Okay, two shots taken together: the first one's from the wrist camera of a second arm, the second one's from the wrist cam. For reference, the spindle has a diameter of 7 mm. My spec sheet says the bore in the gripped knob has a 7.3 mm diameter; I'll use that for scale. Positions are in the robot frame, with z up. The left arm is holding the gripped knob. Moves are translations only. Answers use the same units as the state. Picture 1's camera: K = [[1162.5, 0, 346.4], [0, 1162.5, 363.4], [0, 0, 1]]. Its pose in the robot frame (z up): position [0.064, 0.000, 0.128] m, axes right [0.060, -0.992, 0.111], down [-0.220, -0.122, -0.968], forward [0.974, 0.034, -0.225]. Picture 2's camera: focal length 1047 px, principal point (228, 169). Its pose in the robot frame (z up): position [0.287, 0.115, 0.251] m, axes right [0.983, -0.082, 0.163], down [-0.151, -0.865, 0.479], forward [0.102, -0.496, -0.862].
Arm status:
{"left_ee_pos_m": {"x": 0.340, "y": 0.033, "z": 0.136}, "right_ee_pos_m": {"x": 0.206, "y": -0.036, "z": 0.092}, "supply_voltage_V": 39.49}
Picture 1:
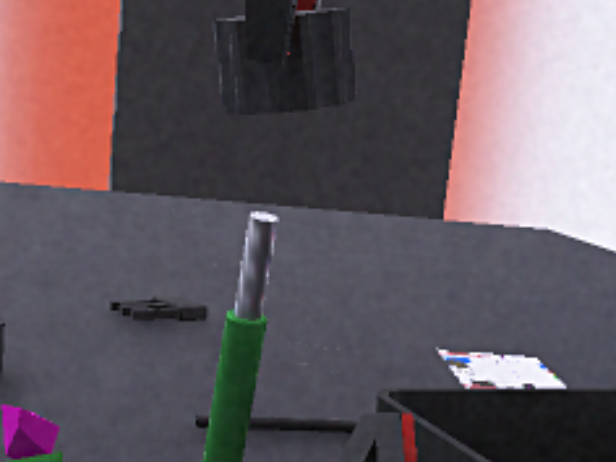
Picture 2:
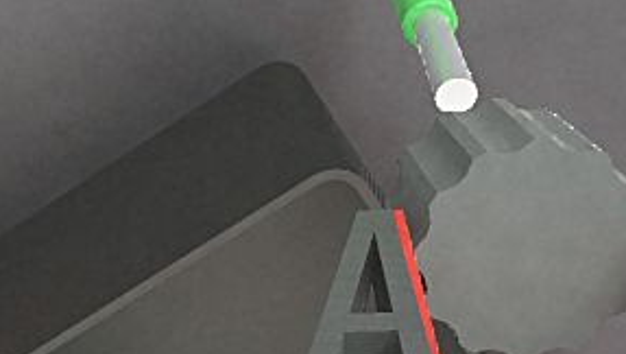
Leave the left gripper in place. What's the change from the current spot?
{"x": 0.000, "y": 0.000, "z": 0.000}
